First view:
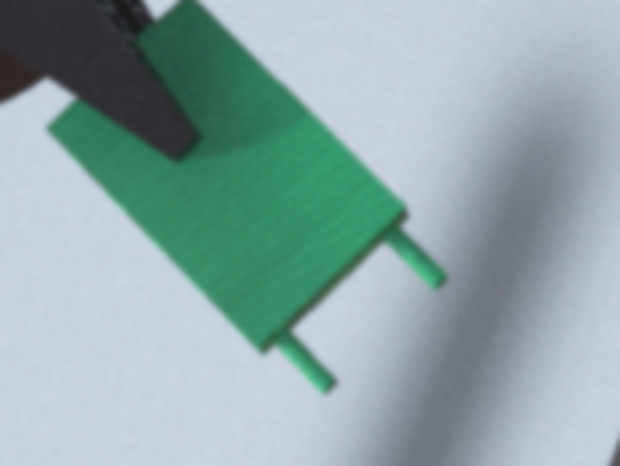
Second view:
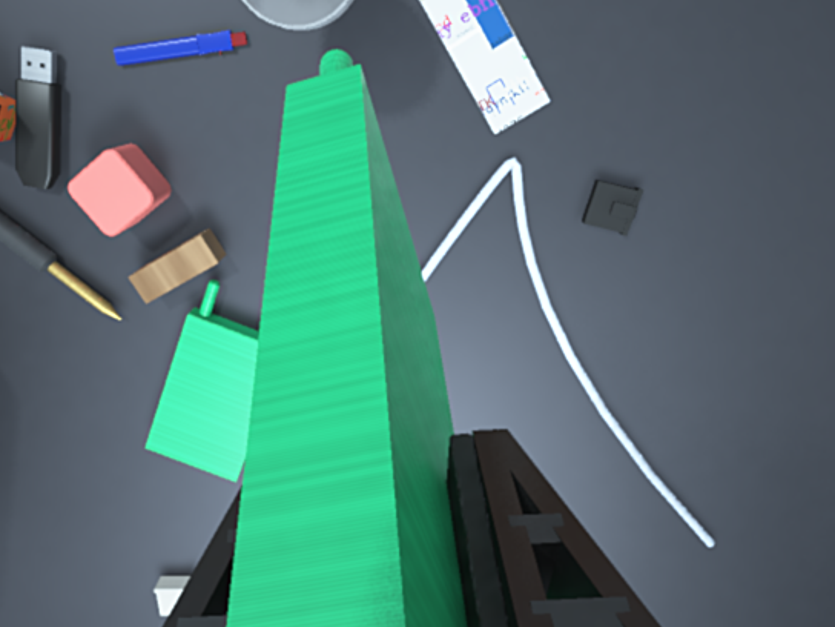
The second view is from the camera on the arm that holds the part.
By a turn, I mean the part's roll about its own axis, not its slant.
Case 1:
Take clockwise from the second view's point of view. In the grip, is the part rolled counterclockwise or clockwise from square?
counterclockwise
